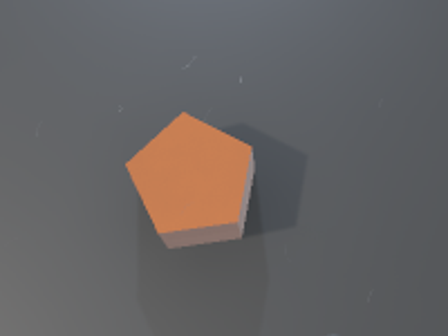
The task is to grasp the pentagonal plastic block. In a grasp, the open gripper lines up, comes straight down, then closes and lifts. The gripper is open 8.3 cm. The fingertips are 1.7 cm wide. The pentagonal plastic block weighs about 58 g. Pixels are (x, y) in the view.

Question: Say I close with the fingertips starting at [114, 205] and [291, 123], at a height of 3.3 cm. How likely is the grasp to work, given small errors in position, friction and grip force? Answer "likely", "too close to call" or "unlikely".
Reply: too close to call
